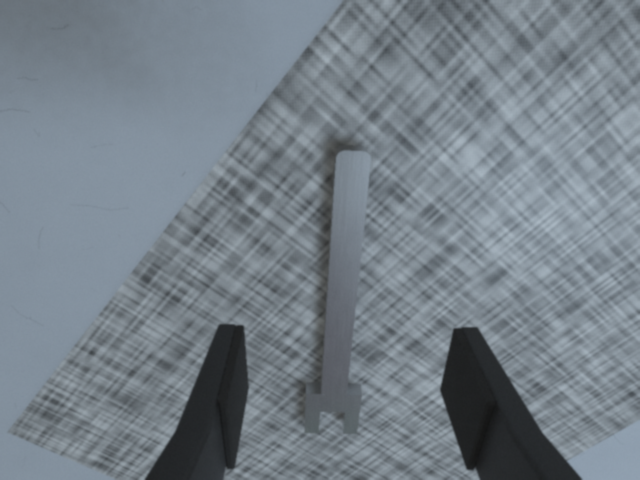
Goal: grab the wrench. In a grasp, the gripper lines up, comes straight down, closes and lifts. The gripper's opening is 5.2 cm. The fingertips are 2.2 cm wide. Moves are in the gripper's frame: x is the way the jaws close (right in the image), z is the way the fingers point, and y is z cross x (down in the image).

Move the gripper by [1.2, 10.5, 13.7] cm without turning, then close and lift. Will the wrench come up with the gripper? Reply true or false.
true

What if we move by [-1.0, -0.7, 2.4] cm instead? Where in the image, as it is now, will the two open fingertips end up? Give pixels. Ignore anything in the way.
[221, 282] and [394, 284]

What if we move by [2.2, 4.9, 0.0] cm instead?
[327, 473] and [490, 474]

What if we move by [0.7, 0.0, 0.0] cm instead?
[272, 357] and [470, 359]

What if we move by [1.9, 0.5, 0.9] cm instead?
[318, 348] and [498, 350]

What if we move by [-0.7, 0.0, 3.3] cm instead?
[240, 284] and [397, 286]

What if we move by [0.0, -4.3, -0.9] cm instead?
[227, 223] and [495, 227]

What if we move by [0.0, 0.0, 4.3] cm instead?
[264, 269] and [412, 271]

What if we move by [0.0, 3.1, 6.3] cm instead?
[271, 306] and [393, 308]
